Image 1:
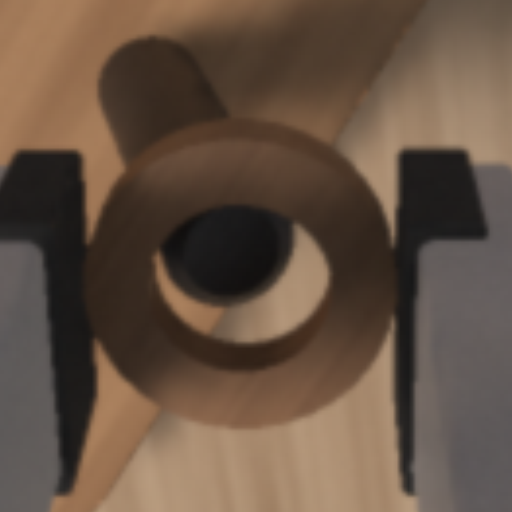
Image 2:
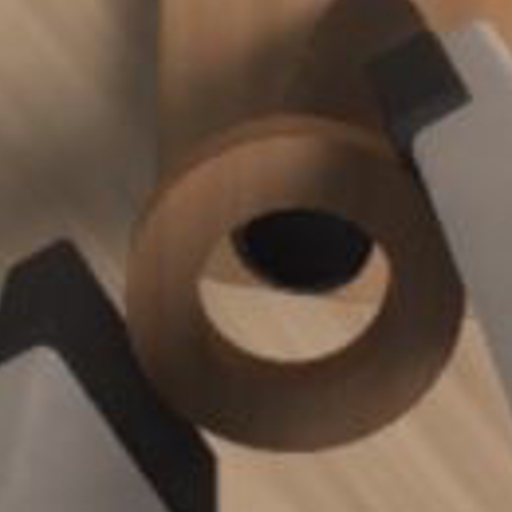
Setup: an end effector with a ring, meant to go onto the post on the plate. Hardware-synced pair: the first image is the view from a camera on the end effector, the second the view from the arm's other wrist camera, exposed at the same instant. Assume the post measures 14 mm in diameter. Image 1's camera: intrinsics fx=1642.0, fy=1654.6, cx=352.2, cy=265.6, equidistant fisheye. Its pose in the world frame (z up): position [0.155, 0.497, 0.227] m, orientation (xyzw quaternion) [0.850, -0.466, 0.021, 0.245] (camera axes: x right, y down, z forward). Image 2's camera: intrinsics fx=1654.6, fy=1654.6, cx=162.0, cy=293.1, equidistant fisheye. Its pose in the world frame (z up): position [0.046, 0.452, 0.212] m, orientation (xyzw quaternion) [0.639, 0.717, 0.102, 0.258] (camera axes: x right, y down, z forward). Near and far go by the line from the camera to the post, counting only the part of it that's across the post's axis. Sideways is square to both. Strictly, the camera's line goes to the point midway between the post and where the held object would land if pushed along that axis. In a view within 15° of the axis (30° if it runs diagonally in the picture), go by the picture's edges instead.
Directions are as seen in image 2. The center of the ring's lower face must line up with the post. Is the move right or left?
Left
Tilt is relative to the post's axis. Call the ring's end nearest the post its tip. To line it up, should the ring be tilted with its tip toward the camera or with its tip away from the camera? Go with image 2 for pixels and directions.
Tilt it 10.3° with its tip toward the camera.
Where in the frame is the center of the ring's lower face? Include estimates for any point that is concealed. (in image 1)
[242, 262]
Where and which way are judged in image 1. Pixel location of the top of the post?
[232, 251]
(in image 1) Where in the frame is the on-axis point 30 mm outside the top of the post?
[302, 391]
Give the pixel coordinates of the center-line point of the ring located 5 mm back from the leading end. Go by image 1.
[240, 283]
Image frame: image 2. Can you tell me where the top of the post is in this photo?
[297, 240]
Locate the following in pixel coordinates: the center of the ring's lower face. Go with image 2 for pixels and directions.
[292, 273]
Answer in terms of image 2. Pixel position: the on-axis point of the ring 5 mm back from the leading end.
[295, 294]
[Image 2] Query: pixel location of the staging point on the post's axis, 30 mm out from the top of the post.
[230, 415]
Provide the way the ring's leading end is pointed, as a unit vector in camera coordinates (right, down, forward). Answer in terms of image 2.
[0.02, -0.38, 0.92]
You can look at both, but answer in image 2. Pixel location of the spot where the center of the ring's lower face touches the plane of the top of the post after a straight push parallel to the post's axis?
[301, 248]
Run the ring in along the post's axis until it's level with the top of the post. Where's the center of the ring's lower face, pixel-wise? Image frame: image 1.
[232, 243]
